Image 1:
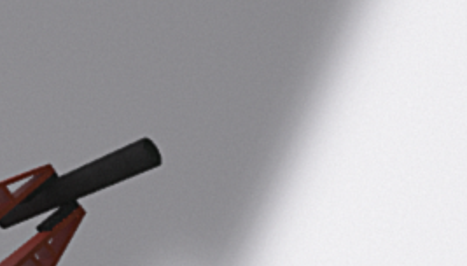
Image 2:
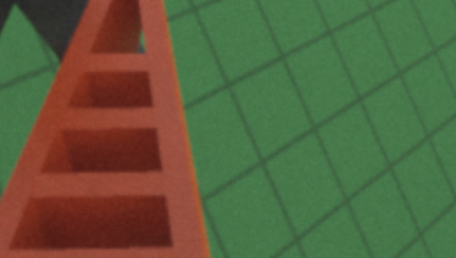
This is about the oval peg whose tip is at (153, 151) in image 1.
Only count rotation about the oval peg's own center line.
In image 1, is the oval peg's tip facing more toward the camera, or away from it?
Toward

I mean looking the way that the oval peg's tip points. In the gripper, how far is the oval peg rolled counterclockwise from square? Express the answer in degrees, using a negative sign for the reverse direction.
7.9

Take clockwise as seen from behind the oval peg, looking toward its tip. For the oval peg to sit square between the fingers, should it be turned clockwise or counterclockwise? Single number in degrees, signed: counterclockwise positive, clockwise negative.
-7.9

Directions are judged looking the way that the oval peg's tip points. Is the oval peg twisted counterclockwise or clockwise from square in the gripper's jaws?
Counterclockwise

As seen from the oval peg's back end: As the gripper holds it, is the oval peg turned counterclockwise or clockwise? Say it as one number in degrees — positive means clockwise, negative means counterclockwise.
-7.9
